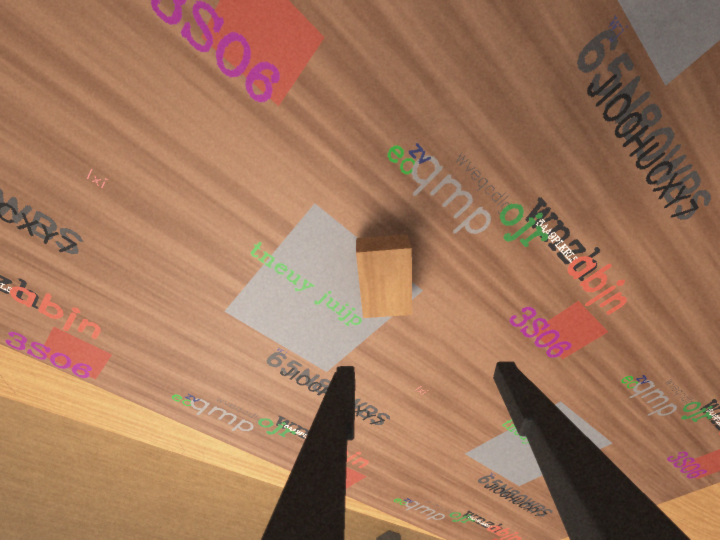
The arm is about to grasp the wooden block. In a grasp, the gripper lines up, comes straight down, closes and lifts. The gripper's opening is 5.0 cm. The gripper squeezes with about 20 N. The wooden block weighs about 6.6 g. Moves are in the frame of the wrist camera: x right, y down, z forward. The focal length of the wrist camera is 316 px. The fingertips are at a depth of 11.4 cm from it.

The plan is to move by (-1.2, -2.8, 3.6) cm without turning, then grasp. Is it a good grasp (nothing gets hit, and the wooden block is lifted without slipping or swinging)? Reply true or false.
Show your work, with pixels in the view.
Open fingertips: (329, 290) and (435, 286)
Their height above the table: 0.4 cm
Way in: clear.
The fingers overlap it by 1.0 cm from their tips.
Width at the pads: 2.2 cm
Once gripped, the pads press on it head-on.
Weight: about 6.6 g
Center of mass: (384, 277), 0.8 cm horizontally from the middle of where it's gripped
The pads can hold that.
Answer: true

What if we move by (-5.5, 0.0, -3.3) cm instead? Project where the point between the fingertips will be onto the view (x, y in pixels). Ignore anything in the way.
(233, 413)

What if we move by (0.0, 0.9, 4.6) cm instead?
(405, 359)

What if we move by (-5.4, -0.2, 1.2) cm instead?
(282, 356)

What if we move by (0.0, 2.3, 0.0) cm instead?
(424, 434)
